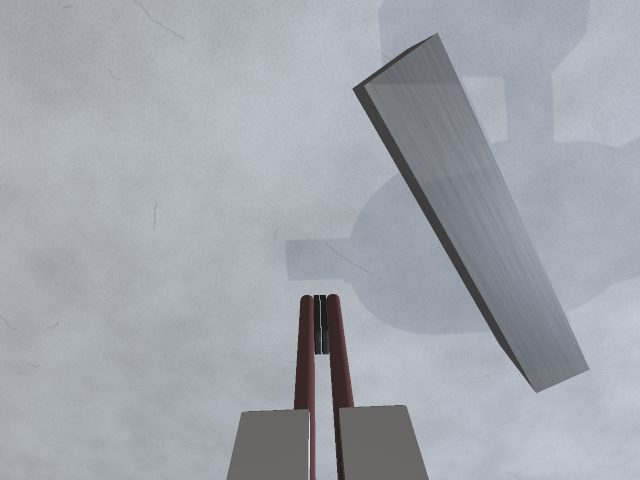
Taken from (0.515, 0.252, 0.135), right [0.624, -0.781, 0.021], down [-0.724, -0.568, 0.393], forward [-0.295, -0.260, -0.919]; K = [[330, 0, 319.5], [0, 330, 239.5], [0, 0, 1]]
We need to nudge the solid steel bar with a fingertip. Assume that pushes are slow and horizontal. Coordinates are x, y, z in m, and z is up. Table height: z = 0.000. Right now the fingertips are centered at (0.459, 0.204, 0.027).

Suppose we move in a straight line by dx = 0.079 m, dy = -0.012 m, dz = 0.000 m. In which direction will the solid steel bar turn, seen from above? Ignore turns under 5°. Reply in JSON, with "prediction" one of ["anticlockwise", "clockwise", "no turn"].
{"prediction": "clockwise"}

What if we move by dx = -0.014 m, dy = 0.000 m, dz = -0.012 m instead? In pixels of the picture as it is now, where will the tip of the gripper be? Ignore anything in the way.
(299, 310)

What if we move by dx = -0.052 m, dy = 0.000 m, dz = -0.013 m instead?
(250, 362)

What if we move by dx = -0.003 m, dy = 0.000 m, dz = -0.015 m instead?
(314, 290)

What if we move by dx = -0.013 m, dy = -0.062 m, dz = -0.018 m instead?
(399, 365)

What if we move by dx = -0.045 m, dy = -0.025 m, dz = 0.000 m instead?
(300, 400)
